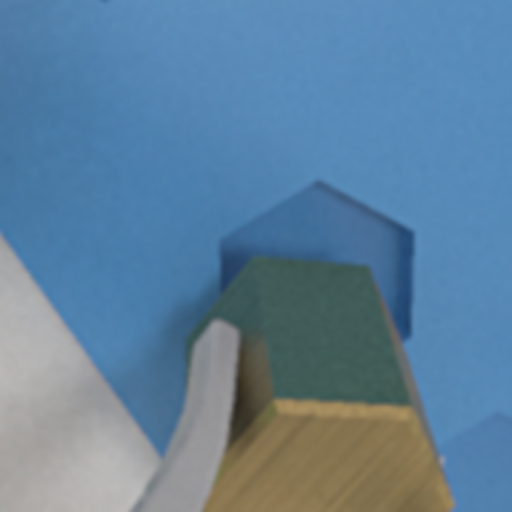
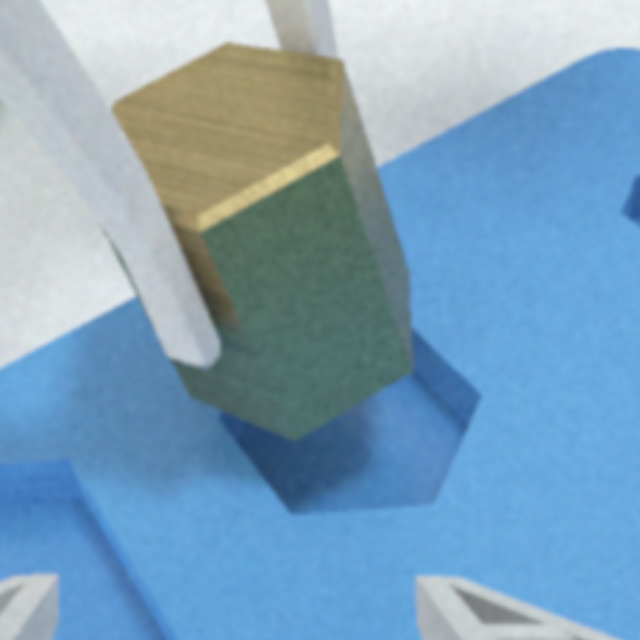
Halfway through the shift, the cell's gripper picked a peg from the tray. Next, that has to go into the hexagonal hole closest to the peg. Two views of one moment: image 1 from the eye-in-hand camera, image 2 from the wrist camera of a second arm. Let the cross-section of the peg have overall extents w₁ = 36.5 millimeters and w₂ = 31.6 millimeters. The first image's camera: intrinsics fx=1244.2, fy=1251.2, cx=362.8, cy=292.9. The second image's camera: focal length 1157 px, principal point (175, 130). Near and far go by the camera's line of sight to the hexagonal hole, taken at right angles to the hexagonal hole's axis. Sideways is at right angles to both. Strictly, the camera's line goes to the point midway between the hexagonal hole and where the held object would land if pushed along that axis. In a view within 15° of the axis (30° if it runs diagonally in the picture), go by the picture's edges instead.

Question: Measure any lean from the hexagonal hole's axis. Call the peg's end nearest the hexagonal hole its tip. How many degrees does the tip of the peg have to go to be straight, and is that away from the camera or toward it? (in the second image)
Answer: 3°, away from the camera

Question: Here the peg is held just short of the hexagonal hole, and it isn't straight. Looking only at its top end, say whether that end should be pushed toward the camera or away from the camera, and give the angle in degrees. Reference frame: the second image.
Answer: Toward the camera, 3°

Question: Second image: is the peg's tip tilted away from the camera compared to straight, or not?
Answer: no

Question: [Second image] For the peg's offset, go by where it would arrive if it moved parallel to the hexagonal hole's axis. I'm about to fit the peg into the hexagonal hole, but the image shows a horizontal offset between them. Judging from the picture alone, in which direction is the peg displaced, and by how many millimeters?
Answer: Left, 5 mm.

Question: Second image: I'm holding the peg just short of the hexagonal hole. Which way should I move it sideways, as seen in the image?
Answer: Right.

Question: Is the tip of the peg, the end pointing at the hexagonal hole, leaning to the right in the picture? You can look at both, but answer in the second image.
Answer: Yes

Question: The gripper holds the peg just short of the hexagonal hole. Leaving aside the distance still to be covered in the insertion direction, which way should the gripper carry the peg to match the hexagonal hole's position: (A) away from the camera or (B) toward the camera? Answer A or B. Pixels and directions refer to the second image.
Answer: B

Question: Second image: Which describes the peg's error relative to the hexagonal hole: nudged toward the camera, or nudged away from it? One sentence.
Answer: It's nudged away from the camera.

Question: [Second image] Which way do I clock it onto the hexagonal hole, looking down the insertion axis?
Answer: Clockwise

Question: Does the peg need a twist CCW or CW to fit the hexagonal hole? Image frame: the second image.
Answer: It needs a 23° twist CW.

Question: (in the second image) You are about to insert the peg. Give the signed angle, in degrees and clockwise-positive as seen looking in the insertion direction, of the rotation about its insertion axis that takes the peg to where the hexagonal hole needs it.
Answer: +23°
